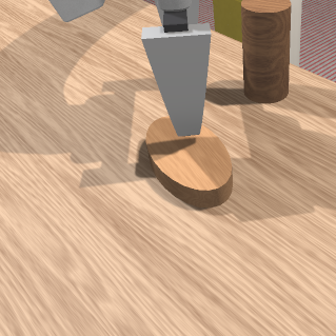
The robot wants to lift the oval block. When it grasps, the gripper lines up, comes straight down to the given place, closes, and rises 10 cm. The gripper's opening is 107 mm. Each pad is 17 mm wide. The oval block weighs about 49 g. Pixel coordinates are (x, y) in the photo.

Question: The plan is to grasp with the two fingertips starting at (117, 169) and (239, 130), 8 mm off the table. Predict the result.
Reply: It's held firmly, and lifts cleanly.
